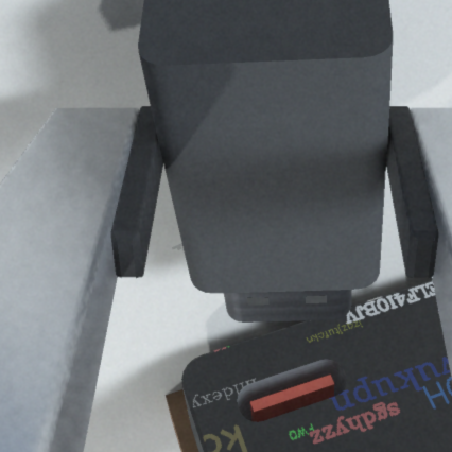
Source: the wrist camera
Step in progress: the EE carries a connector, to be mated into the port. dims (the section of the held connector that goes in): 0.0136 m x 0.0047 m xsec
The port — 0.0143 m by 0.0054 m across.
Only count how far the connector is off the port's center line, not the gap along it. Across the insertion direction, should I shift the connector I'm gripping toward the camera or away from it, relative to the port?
I should shift it away from the camera.
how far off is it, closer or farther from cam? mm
closer, 0.7 mm
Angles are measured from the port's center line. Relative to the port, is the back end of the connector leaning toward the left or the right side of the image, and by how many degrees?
Toward the left side, 2 degrees
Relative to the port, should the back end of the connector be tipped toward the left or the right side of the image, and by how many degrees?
Toward the right side, 2 degrees
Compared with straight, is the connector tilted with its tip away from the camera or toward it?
It's tilted with its tip away from the camera.
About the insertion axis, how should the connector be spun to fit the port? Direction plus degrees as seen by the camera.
CCW 20°
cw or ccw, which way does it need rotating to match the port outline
ccw
